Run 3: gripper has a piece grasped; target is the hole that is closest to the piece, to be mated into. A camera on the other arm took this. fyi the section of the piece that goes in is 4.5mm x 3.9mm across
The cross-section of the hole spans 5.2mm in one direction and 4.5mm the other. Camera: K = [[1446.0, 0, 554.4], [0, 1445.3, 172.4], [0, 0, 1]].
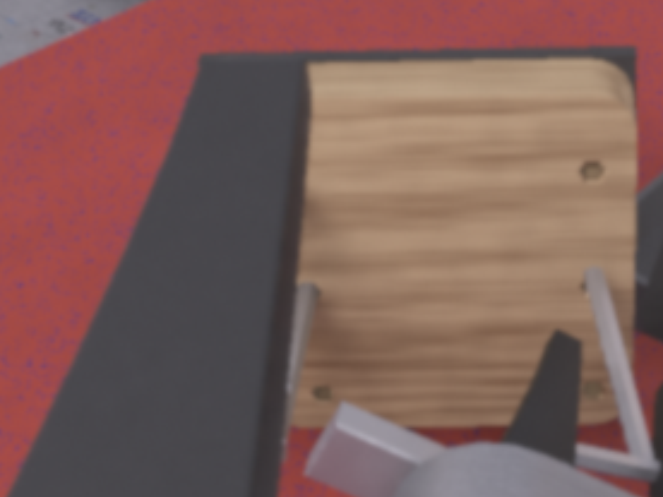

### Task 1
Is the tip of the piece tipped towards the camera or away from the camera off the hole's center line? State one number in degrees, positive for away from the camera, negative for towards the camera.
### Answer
-7
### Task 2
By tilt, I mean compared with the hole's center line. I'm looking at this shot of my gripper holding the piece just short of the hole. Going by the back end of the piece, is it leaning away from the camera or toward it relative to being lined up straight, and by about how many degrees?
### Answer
Away from the camera, 7°
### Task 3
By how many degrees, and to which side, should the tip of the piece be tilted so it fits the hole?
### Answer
9° to the right
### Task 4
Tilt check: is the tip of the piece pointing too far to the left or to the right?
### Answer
left
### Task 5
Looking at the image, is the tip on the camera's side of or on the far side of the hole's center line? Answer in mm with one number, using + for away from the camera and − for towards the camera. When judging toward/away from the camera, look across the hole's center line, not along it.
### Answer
-5.5
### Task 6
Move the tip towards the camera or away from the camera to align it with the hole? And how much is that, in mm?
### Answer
away, 5.5 mm
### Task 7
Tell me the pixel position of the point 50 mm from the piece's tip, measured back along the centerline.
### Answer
(642, 460)
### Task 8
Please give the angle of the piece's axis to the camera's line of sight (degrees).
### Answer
46°
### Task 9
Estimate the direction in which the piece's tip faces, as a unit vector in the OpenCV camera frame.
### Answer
[-0.16, -0.65, 0.75]
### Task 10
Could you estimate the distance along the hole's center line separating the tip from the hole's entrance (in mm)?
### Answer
1.8 mm
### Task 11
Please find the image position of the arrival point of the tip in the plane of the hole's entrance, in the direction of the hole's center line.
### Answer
(592, 267)
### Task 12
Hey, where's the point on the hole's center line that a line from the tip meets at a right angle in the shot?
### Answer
(593, 292)
